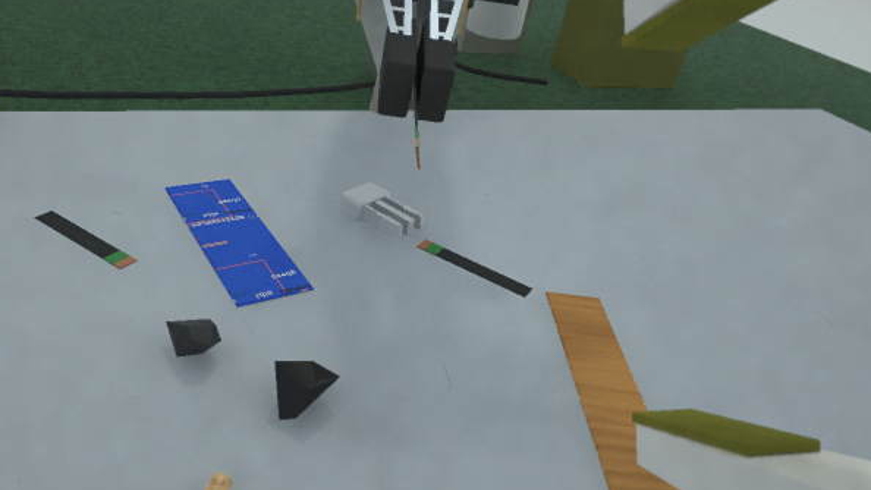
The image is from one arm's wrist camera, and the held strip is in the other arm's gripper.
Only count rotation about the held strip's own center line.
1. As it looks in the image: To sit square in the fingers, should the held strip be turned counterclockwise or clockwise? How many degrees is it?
16° clockwise
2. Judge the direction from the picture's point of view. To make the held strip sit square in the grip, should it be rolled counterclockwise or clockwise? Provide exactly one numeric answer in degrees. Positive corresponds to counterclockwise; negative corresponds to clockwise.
-16
